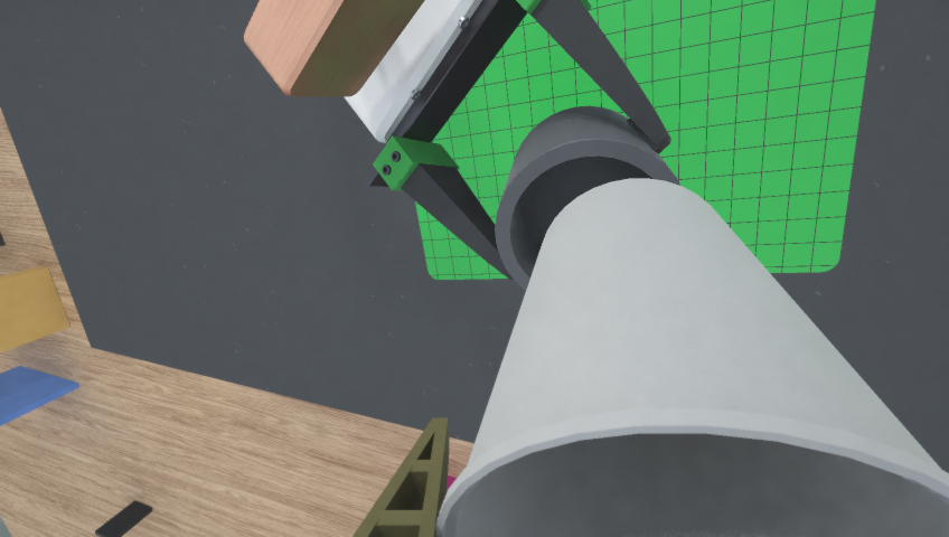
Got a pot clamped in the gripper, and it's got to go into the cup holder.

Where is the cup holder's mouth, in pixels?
[587, 234]
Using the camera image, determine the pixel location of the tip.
[629, 265]
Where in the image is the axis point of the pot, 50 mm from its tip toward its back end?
[649, 385]
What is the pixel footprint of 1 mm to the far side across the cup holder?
2.5
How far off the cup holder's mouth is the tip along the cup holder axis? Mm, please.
26.5 mm
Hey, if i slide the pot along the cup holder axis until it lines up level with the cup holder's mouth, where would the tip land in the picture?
[618, 229]
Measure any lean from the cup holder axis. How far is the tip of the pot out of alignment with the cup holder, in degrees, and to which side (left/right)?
3 degrees, right
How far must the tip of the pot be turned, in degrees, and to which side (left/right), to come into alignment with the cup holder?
3 degrees, left
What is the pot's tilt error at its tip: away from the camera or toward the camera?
The tip is off by 2° away from the camera.
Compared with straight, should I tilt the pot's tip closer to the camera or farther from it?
Closer to the camera.
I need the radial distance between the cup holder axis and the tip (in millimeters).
10.8 mm
